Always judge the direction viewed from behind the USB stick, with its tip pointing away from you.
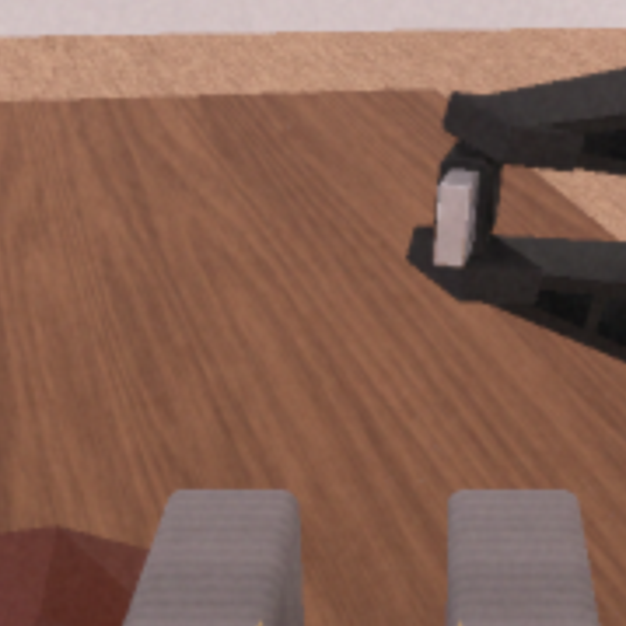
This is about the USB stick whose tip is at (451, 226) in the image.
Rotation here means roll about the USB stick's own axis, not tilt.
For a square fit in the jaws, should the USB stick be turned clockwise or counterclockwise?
counterclockwise
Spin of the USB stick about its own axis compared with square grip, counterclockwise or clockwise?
clockwise
